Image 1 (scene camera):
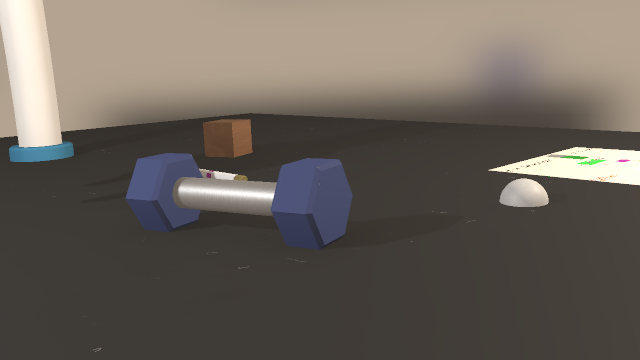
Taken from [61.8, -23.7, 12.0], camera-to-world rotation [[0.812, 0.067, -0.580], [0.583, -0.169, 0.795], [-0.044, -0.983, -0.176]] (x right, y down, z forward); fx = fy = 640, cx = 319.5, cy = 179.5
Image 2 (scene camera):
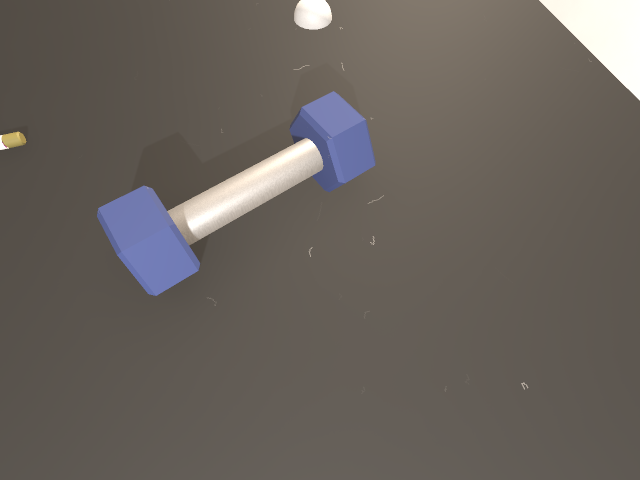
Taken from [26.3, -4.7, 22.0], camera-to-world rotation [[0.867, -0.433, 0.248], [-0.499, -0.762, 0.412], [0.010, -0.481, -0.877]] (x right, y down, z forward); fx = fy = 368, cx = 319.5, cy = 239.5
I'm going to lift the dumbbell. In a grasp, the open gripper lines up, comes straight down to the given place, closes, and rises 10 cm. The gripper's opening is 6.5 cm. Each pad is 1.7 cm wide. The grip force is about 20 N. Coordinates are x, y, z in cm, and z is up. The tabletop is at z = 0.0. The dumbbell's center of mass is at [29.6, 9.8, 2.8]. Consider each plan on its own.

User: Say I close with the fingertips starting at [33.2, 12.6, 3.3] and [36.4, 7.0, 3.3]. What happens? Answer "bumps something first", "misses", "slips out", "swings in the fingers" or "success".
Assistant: slips out

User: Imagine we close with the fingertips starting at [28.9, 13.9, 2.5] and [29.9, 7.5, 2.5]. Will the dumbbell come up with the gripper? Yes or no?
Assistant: Yes

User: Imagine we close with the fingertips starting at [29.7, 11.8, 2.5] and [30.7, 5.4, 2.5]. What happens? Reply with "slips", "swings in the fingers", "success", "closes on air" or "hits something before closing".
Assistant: success
